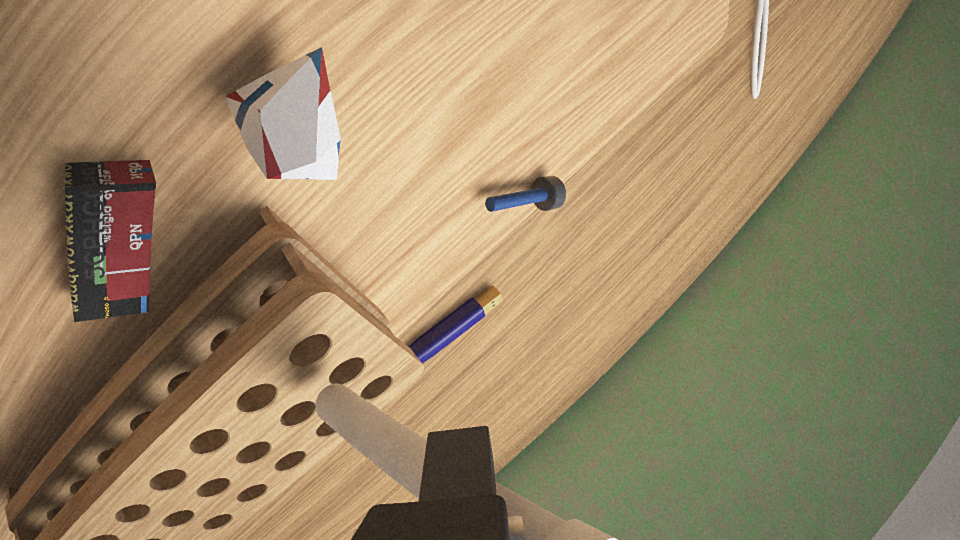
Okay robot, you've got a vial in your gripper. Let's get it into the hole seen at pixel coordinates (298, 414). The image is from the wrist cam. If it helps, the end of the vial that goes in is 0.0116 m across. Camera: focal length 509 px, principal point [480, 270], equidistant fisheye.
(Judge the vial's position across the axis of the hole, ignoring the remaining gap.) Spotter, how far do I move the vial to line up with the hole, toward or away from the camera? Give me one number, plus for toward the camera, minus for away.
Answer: -14.3 mm
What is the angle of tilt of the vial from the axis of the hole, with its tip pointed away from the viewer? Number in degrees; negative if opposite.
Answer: 32
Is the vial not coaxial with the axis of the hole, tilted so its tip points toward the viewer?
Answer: No
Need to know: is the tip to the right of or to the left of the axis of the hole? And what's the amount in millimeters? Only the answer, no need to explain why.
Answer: Right, 10.8 mm
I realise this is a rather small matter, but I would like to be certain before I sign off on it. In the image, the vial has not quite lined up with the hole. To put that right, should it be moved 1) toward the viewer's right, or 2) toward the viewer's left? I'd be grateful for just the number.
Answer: 2
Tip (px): [332, 402]
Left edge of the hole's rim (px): [281, 424]
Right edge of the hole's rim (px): [315, 404]
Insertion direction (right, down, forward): [-0.61, -0.63, 0.49]
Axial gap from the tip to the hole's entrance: 9.7 mm
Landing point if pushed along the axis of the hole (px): [316, 376]
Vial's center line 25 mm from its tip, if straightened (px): [379, 473]
